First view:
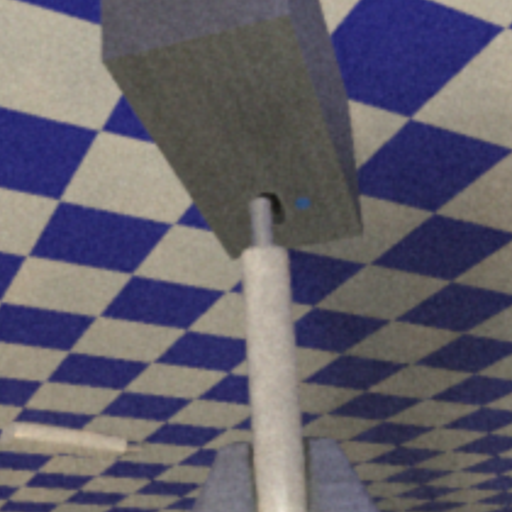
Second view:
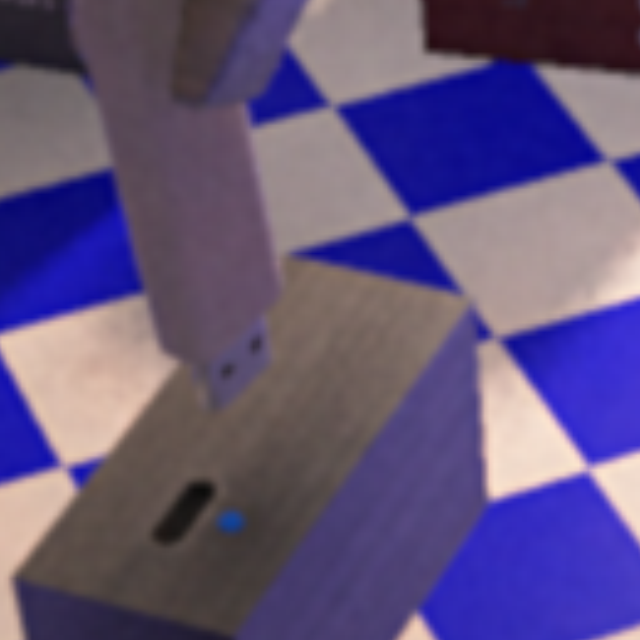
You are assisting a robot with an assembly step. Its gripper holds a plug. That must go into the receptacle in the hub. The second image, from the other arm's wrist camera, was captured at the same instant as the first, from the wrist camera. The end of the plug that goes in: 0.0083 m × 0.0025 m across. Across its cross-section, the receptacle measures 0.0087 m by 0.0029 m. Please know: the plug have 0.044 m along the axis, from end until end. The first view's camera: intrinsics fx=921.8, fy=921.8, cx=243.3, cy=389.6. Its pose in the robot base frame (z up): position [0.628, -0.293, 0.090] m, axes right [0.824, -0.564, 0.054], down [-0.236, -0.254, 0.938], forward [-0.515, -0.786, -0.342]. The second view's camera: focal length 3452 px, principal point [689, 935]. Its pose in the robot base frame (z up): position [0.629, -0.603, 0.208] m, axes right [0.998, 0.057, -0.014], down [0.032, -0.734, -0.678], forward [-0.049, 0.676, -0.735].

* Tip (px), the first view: [260, 211]
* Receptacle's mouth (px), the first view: [272, 208]
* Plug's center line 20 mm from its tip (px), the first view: [272, 366]
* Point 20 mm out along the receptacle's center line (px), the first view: [282, 343]
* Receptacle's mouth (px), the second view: [184, 512]
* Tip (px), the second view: [237, 382]
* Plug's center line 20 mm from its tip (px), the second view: [193, 193]
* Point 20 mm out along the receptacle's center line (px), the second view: [153, 315]
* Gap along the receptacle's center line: 6 mm
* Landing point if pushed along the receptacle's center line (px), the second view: [245, 441]
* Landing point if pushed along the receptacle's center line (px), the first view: [257, 168]
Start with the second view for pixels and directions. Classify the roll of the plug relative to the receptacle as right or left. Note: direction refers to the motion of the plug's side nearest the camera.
Left
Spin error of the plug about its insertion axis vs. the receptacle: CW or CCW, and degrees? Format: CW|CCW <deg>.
CW 13
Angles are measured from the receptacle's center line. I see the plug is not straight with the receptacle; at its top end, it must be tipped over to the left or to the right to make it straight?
It must be tipped to the right.
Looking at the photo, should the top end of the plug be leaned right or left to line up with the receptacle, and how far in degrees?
Right, 4°
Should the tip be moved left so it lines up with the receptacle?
Yes
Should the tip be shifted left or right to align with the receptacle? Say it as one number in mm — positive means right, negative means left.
-6
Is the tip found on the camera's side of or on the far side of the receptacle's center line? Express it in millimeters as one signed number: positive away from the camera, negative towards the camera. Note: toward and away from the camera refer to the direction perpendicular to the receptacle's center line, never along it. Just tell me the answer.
8
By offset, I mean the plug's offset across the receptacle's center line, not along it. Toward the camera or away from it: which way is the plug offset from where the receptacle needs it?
Away
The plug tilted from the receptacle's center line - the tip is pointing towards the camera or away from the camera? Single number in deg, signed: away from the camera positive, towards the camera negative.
4
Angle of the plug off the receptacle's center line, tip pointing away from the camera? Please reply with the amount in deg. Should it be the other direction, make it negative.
4
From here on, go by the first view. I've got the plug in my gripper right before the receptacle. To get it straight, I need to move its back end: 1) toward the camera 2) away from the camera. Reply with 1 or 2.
1
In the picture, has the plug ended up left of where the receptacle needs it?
Yes
